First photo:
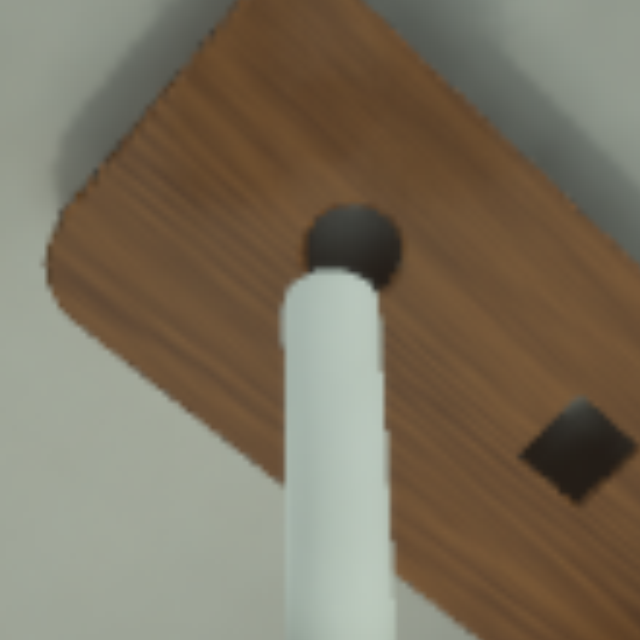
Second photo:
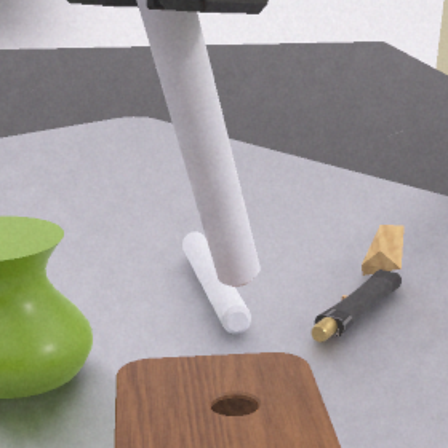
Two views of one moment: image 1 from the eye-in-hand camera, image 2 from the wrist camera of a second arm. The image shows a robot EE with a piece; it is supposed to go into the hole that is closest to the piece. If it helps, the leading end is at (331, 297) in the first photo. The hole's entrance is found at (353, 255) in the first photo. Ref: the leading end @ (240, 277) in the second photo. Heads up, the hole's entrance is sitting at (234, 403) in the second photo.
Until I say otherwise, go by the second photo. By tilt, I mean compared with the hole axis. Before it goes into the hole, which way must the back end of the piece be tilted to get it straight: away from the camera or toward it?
The back end must be tilted 14° away from the camera.
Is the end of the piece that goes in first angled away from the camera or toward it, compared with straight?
away
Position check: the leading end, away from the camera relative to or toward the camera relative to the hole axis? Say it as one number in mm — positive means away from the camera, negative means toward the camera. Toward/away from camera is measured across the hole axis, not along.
7.2
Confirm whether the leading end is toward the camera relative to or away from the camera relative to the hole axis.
away
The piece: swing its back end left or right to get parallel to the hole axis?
right
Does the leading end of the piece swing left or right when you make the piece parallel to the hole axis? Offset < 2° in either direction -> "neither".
left
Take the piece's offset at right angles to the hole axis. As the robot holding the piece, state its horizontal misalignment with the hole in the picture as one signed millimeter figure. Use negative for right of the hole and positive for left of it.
-1.6 mm
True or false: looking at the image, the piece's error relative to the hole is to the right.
True
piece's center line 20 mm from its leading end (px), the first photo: (334, 428)
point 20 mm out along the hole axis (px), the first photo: (360, 318)
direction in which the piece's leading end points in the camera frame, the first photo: [-0.04, -0.81, 0.58]
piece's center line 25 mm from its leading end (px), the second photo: (214, 180)
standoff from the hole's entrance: 29.8 mm
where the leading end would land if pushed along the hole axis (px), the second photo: (241, 390)
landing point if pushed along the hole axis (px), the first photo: (324, 204)
